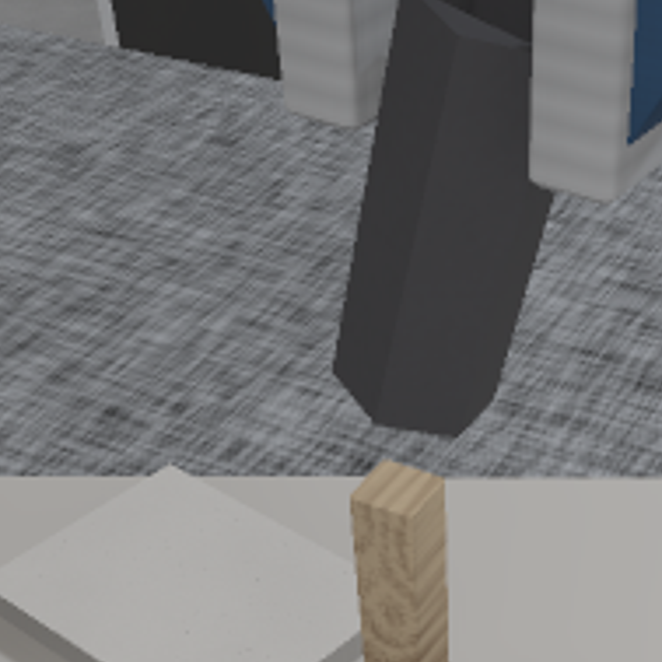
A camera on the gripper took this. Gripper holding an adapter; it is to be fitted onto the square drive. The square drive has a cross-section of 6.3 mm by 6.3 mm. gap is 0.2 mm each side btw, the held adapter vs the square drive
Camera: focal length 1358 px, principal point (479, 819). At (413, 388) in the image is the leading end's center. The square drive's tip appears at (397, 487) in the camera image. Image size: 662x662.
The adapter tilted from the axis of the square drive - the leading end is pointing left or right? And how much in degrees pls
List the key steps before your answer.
Leading end at (413, 388)
20 mm back along its center line: (474, 133)
If it were straight, that would be at (402, 115)
The difference has a component of 70.9 px right
At about 15.3 px/mm, that's 70.9 / 15.3 = 4.6 mm
Its top leans asin(4.6 / 20) = 13° that way, so its leading end points left
Answer: 13° left

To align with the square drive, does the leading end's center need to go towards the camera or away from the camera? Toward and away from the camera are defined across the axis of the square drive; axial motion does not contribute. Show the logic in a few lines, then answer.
Leading end at (413, 388), square drive at (397, 487)
Gap along the axis ≈ 13.6 mm
Pushed straight on, it lands at (419, 532)
Its miss has a component of 45.0 px towards the camera
Scale that way ≈ 7.12 px/mm
Offset = 45.0 / 7.12 = 6.3 mm
Answer: away

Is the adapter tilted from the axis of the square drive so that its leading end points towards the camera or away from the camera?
away
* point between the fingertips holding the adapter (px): (479, 131)
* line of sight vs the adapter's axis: 55°
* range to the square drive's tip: 12.2 cm
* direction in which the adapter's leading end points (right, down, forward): [-0.24, 0.59, 0.78]
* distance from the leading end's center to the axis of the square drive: 6.5 mm
